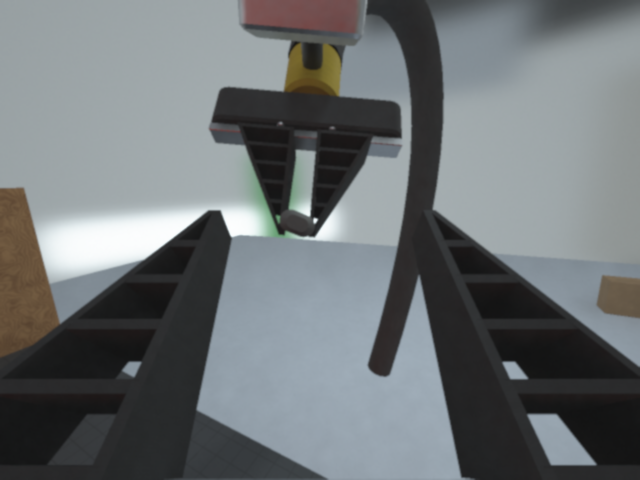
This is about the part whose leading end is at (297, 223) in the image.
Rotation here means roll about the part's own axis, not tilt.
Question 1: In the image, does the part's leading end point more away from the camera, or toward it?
Toward
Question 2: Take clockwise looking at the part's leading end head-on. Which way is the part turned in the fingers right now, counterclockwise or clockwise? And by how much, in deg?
18 degrees clockwise
